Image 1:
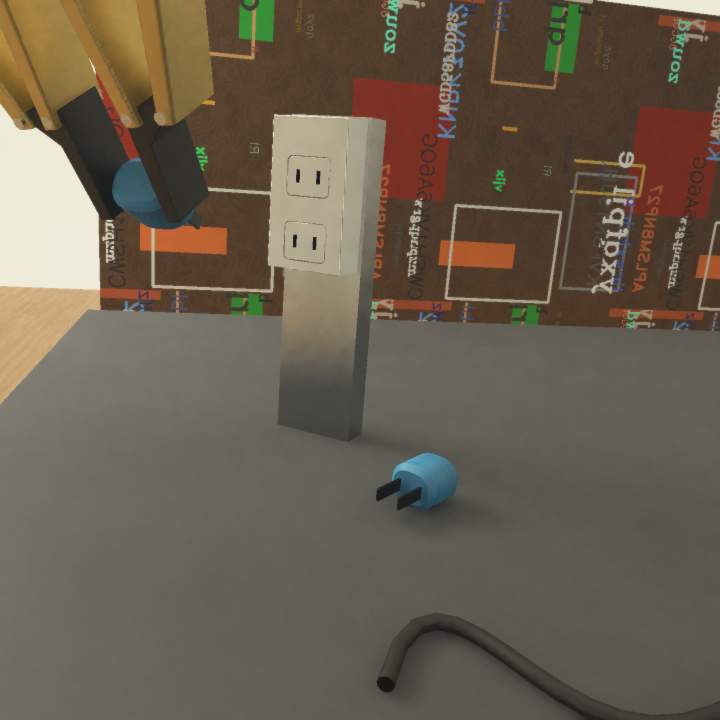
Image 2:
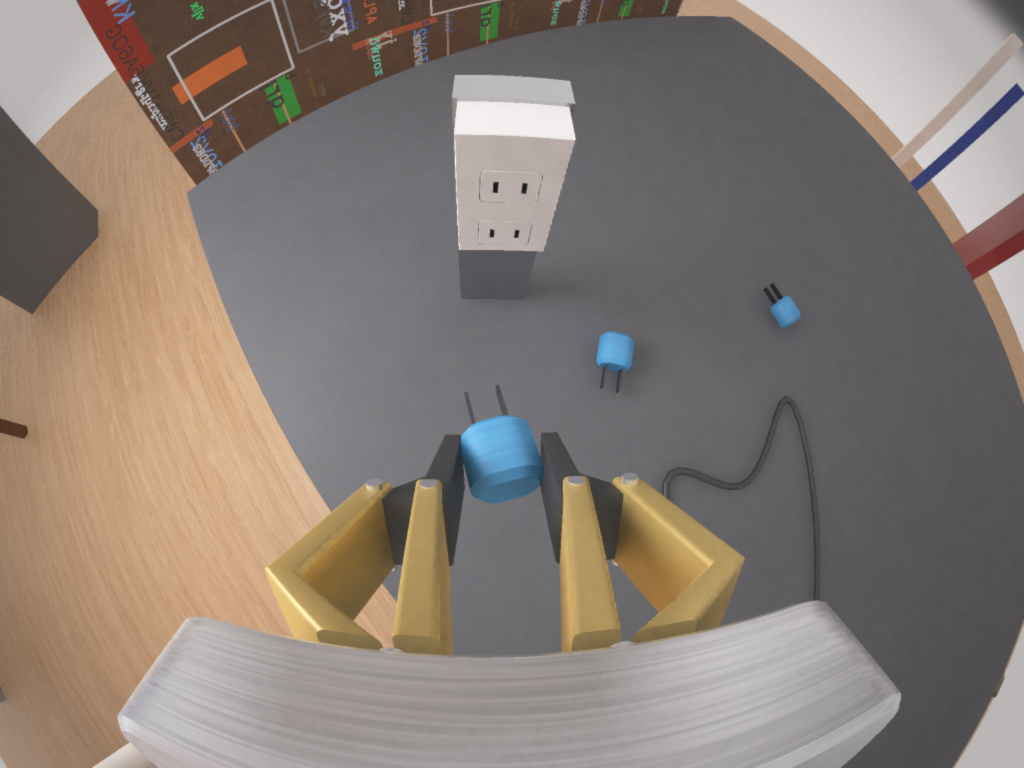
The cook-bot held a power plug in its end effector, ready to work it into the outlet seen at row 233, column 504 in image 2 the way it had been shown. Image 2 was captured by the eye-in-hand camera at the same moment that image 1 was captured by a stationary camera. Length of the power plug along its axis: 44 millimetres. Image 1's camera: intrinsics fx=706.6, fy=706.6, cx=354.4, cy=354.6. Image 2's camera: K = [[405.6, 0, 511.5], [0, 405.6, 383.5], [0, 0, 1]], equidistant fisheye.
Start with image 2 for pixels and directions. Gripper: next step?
Tilt the power plug's rear end 13° left and 24° away from the camera, pivoting on its tip. Turn it 4° clockwise, as seen from its rear end. Shift the power plug 0.0110 m right and 0.0136 m away from the camera. Then push it straight in.
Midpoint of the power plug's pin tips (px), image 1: (186,222)
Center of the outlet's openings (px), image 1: (304,242)
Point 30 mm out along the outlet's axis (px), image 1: (275,245)
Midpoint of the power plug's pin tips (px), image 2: (482,392)
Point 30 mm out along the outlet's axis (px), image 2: (505,283)
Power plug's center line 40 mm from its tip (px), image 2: (507,480)
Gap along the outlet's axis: 0.0868 m
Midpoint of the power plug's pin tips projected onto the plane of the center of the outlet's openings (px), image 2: (482,217)
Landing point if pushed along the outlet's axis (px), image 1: (287,216)

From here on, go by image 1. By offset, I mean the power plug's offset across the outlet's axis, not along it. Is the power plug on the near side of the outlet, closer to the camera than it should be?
No

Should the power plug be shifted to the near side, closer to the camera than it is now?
Yes

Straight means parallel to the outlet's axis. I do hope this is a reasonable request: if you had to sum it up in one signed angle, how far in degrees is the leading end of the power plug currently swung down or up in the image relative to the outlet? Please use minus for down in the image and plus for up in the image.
-21°

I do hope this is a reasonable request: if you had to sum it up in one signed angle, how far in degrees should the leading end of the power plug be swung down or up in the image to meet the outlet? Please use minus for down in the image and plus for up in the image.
+21°
